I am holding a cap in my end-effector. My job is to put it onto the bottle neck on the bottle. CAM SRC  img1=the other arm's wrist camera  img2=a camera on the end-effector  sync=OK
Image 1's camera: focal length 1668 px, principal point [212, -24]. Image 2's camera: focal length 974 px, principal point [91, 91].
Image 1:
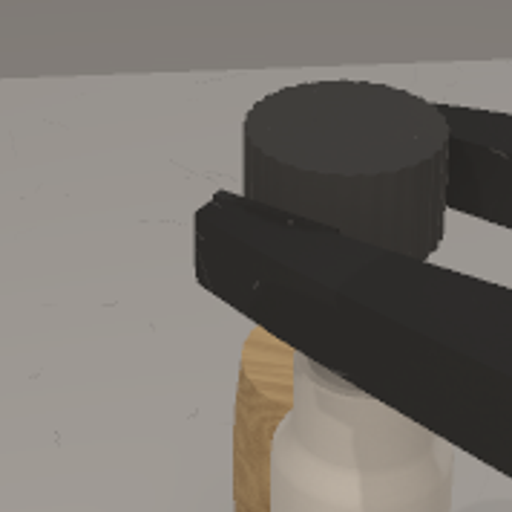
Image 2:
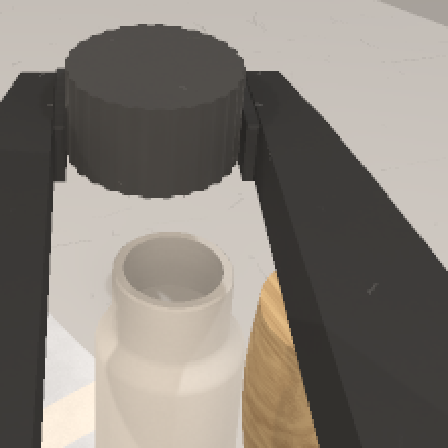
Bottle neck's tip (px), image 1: [365, 356]
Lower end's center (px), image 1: [343, 224]
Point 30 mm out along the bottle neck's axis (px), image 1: [371, 187]
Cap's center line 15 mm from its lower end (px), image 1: [345, 134]
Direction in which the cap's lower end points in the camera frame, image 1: [0.00, 0.92, 0.38]
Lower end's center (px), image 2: [152, 147]
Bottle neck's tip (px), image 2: [173, 268]
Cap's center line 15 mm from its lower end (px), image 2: [154, 72]
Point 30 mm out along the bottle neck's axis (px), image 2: [180, 130]
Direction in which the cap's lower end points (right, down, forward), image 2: [0.00, 0.87, 0.50]
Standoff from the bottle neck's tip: 25.1 mm
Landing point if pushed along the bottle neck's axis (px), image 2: [148, 260]
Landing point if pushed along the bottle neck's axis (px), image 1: [339, 365]
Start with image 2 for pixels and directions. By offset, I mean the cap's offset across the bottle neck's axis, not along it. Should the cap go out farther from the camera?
No
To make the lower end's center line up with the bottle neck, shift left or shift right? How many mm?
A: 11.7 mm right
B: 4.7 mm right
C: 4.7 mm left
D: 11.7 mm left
B
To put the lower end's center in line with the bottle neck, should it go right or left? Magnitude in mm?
Right, 4.7 mm
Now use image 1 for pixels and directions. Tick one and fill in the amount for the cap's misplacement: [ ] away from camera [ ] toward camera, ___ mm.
Toward camera, 2.9 mm
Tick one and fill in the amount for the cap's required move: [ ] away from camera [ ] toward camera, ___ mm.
Away from camera, 2.9 mm
